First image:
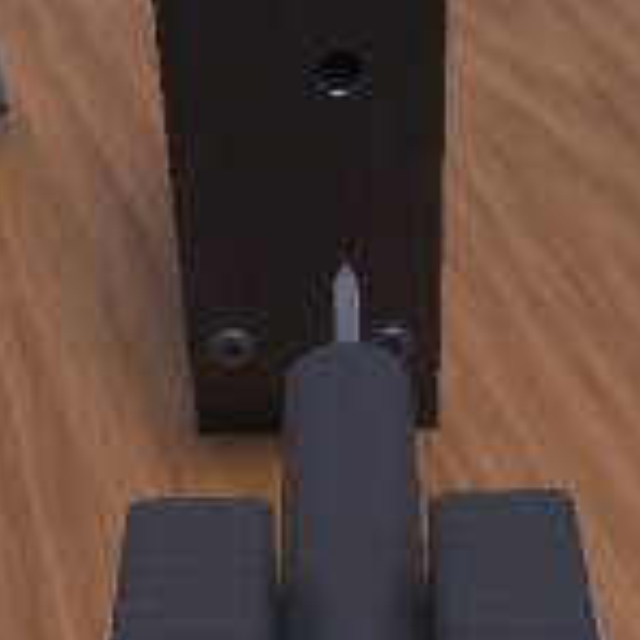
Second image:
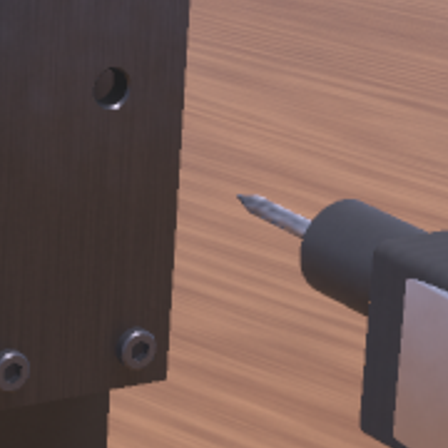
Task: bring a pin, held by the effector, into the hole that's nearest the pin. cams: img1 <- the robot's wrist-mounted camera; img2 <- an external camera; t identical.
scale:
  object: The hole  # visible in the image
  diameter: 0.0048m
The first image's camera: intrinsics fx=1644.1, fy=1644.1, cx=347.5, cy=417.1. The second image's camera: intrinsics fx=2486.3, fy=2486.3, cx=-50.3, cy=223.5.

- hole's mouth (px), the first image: (340, 72)
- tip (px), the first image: (345, 264)
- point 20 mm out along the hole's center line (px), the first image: (342, 168)
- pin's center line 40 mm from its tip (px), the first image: (351, 556)
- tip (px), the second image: (237, 196)
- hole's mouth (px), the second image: (112, 88)
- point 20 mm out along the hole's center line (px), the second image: (202, 130)
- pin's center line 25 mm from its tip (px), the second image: (370, 261)
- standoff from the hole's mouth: 27.9 mm
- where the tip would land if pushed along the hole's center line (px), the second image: (110, 133)
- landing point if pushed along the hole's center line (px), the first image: (341, 121)
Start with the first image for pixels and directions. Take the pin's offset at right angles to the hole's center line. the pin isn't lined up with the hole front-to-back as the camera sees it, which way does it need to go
forward, toward the camera
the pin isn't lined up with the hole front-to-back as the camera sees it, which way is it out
back, away from the camera
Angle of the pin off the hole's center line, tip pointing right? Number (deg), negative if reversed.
0
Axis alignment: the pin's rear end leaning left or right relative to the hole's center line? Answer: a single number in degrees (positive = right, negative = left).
0
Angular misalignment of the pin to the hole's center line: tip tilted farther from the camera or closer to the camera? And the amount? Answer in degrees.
0 deg
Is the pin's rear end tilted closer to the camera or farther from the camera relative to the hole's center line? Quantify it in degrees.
0 deg
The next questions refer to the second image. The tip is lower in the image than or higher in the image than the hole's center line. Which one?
lower
